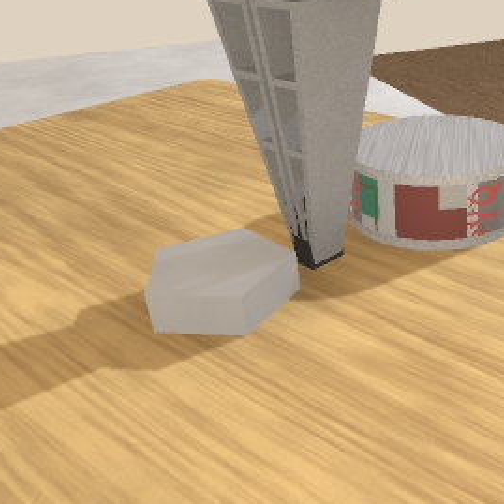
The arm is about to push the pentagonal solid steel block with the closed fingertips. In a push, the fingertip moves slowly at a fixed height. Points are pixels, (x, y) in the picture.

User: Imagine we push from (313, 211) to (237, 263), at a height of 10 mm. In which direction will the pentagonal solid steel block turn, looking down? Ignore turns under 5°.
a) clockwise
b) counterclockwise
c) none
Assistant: c
